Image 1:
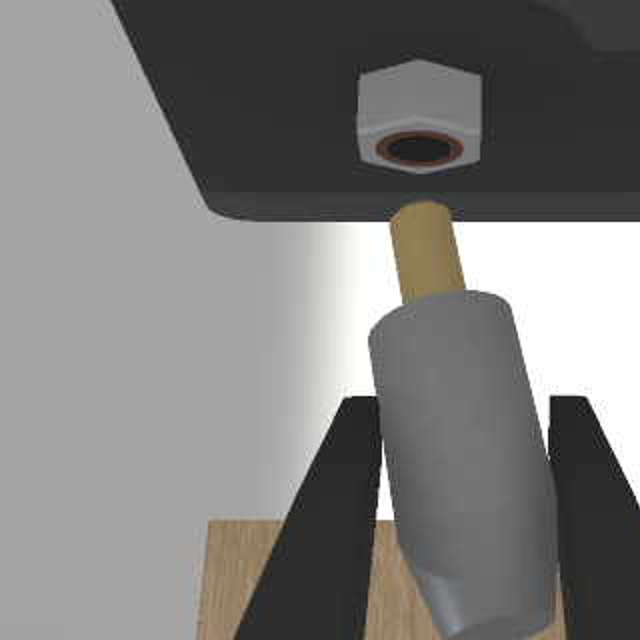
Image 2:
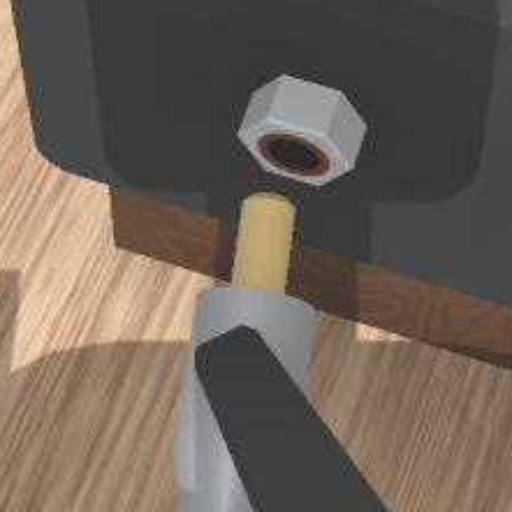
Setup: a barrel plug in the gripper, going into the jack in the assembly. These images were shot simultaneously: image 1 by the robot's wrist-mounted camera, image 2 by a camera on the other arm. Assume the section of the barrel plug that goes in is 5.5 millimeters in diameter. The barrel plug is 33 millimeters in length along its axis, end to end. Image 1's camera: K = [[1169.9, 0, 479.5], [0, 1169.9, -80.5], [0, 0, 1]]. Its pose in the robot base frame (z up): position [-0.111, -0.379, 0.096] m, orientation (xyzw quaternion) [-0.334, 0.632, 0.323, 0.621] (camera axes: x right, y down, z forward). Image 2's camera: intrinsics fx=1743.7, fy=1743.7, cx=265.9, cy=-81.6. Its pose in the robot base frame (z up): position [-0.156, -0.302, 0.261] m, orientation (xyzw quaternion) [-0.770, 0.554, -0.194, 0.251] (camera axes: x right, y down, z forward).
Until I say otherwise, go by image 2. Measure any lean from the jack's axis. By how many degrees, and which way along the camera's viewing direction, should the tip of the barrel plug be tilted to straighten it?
10° away from the camera

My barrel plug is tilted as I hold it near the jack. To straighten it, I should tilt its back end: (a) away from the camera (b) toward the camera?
b

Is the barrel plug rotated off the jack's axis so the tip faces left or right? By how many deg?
12° left

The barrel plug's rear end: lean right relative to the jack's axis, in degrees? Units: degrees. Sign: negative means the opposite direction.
12
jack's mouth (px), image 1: (419, 149)
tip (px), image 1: (418, 212)
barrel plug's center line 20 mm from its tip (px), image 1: (462, 437)
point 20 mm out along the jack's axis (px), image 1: (413, 378)
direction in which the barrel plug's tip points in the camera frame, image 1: [-0.21, -0.69, 0.69]
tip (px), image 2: (270, 198)
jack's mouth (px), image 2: (293, 154)
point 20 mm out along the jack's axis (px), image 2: (232, 323)
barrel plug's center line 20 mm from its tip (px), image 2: (243, 393)
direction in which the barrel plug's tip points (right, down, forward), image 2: [0.13, -0.89, 0.43]
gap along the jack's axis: 5.7 mm
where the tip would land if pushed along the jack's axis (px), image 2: (286, 152)
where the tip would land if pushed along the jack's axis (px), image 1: (419, 152)
